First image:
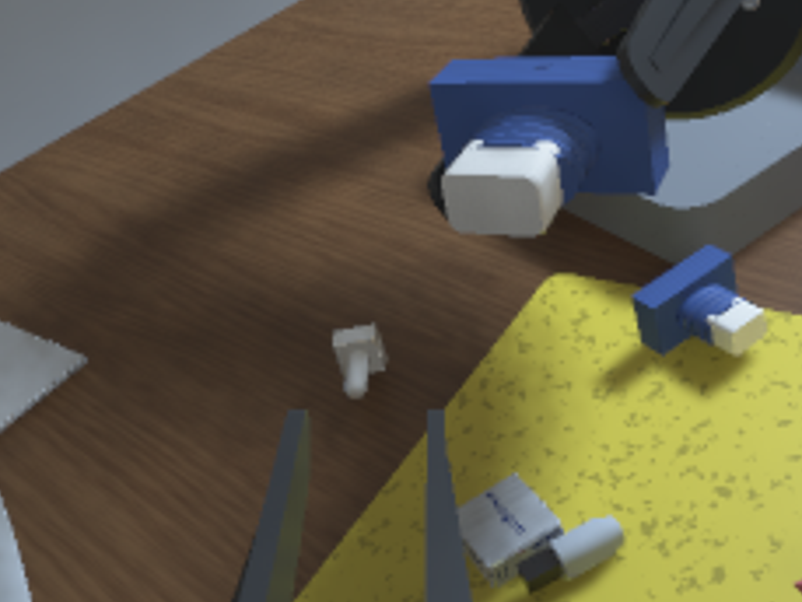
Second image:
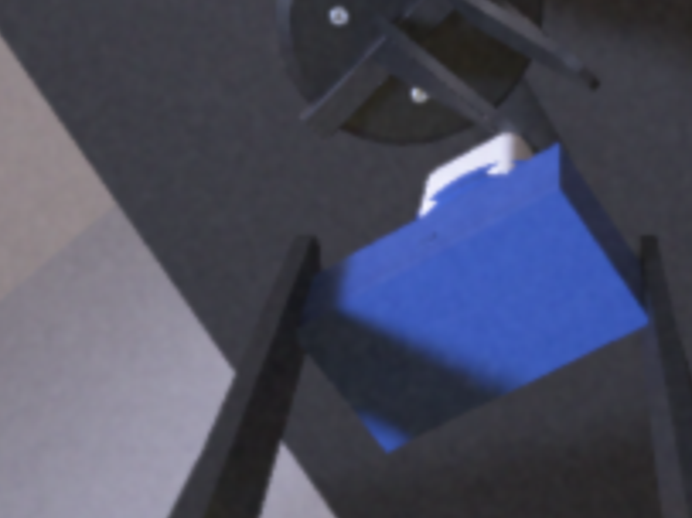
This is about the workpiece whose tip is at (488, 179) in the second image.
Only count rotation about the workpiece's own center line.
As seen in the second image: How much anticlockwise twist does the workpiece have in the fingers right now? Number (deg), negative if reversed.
+32
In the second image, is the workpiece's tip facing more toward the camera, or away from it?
away
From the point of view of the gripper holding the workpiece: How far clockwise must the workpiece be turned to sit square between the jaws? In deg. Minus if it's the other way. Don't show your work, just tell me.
+32
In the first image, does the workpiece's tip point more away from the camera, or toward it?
toward
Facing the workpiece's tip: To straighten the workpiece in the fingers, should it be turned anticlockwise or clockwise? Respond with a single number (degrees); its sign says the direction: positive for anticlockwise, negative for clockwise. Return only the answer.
+32
